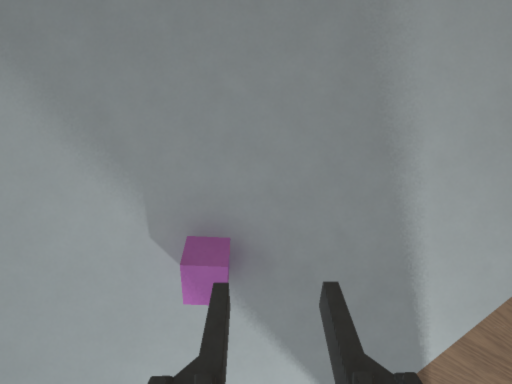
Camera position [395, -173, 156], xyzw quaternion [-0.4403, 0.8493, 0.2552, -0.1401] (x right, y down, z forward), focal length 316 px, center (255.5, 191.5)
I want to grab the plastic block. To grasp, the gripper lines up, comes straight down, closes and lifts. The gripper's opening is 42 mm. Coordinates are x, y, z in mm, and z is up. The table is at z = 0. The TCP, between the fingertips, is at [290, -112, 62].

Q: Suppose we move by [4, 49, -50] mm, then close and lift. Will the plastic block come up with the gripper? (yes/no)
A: yes
